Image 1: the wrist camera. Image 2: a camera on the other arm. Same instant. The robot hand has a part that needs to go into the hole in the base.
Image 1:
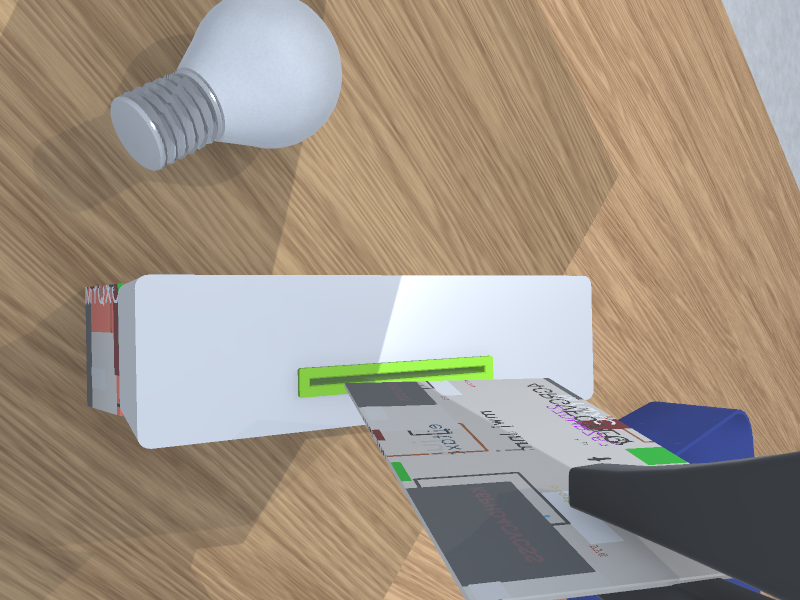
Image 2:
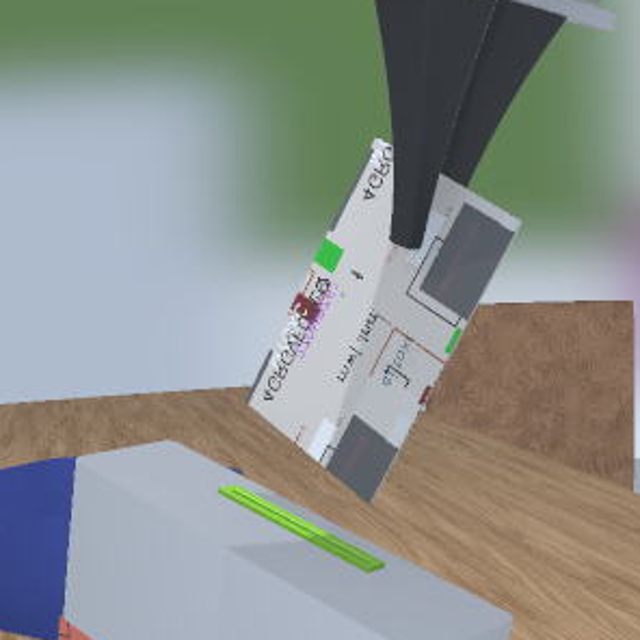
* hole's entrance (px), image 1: [403, 375]
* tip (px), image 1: [450, 382]
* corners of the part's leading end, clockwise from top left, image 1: [350, 382], [543, 378], [543, 381], [349, 386]
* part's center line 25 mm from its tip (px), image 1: [488, 416]
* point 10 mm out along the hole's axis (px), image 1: [421, 378]
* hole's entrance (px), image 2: [298, 524]
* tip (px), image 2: [304, 451]
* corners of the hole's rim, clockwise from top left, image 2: [232, 490], [236, 489], [370, 560], [365, 561]
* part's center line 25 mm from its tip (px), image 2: [343, 374]
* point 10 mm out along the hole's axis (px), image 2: [303, 492]
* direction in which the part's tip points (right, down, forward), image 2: [-0.45, 0.83, 0.32]
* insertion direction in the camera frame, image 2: [-0.18, 0.92, 0.36]
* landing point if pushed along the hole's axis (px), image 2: [293, 521]
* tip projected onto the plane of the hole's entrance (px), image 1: [409, 374]
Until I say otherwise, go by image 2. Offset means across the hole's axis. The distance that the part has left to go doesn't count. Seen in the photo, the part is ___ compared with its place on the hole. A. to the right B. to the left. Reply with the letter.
B
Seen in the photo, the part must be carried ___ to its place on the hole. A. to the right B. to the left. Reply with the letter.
A
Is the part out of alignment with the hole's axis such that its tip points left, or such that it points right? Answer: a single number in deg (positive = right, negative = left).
-16.4
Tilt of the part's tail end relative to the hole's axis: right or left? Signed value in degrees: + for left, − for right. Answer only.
-16.4
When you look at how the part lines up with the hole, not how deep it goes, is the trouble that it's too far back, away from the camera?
Yes
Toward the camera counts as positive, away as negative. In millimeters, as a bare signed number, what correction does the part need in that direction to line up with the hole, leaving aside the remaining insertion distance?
1.1
